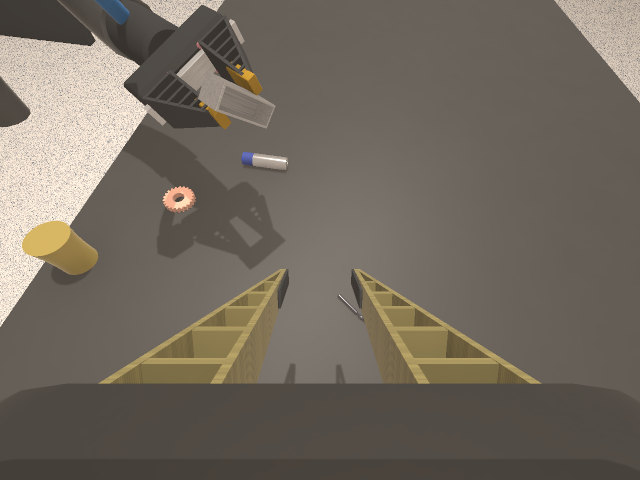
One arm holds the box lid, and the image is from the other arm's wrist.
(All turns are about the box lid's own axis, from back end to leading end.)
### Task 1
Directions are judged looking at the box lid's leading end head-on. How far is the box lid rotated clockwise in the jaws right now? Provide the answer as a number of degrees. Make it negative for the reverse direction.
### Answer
-29
